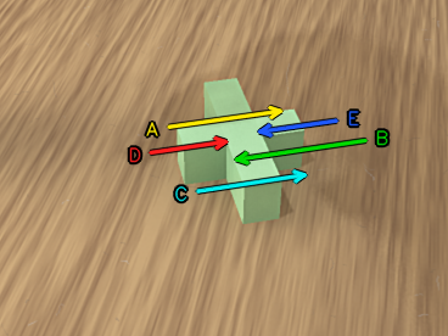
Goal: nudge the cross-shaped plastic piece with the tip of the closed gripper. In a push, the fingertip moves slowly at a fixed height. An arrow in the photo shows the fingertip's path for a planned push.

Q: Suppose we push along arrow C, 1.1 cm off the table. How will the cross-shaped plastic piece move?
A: It slides, and turns counterclockwise by about 55° (seen from above).
